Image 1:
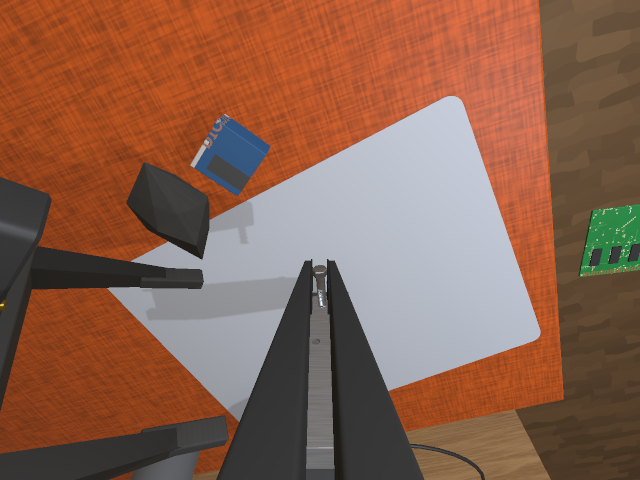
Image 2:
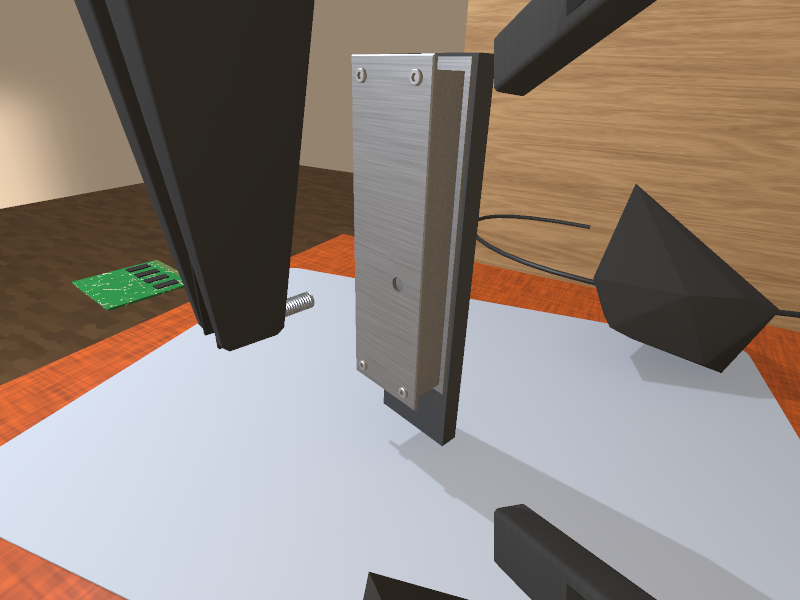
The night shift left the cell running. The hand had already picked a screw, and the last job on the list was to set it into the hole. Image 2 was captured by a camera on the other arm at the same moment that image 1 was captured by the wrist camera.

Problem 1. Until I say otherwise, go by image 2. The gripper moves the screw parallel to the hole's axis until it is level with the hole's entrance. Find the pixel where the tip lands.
(387, 273)
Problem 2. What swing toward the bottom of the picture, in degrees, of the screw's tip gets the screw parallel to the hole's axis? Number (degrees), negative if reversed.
+1
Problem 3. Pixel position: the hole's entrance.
(397, 284)
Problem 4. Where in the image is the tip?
(309, 299)
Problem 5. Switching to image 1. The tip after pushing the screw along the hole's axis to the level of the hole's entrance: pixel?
(323, 344)
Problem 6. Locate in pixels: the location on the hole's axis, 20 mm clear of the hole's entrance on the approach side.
(314, 316)
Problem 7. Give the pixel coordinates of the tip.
(322, 304)
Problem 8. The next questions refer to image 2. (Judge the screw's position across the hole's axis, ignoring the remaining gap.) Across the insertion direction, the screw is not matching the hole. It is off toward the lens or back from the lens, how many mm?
Back from the lens, 3 mm.
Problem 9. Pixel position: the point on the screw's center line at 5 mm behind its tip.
(295, 304)
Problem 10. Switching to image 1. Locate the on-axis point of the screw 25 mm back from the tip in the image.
(319, 268)
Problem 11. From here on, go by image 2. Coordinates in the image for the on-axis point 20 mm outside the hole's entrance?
(349, 302)
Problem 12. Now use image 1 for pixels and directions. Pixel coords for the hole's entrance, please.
(315, 341)
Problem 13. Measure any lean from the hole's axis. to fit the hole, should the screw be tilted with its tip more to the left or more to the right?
left
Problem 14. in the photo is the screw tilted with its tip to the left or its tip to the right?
right
